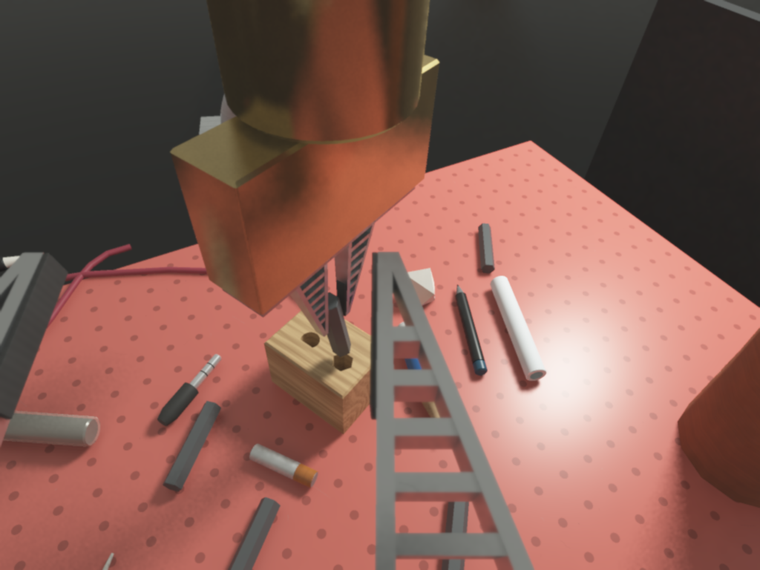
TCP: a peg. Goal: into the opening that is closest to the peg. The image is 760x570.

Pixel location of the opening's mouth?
[342, 361]
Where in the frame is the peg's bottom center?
[342, 348]
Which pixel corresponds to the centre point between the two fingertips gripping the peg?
[333, 321]
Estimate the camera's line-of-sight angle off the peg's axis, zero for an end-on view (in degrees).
27°
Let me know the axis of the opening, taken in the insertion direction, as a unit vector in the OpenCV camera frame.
[-0.04, 0.68, 0.74]
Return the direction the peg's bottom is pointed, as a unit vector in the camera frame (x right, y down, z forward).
[0.07, 0.55, 0.83]
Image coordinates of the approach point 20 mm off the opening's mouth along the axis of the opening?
[341, 343]
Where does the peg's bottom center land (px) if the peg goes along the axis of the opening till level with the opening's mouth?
[342, 356]
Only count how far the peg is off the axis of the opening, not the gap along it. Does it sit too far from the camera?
Yes.
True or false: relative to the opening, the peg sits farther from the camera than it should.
True
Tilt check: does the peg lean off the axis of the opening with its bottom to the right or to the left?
right
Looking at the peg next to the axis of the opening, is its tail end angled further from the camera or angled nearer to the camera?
nearer
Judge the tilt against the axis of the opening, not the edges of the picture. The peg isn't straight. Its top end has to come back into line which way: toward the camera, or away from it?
away
